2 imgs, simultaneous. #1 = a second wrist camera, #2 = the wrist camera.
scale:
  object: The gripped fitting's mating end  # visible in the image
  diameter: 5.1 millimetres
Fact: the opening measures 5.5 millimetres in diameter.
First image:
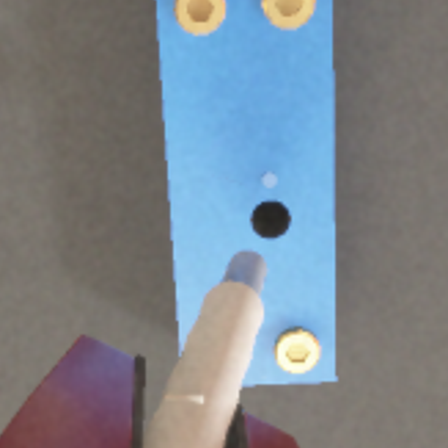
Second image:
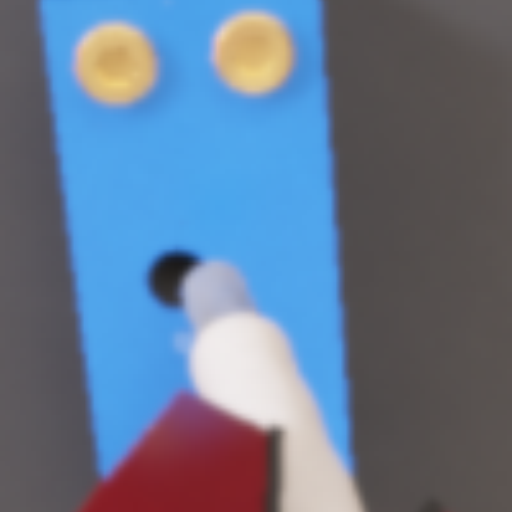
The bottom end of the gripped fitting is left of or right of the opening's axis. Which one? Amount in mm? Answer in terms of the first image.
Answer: 3.5 mm left

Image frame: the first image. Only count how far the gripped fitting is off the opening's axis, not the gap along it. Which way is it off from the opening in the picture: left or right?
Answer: Left

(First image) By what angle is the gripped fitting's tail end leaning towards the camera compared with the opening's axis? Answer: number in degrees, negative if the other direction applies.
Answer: 1
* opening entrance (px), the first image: x=270, y=219
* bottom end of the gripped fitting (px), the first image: x=247, y=268
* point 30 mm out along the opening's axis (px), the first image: x=279, y=298
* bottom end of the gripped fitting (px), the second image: x=214, y=291
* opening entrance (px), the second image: x=178, y=280
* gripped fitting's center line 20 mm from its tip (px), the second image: x=251, y=387
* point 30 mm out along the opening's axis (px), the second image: x=168, y=420
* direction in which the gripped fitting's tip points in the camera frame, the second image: [-0.17, -0.42, 0.89]
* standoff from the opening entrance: 11.3 mm
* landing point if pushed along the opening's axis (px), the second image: x=215, y=245
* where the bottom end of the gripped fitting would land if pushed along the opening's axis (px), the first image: x=246, y=240
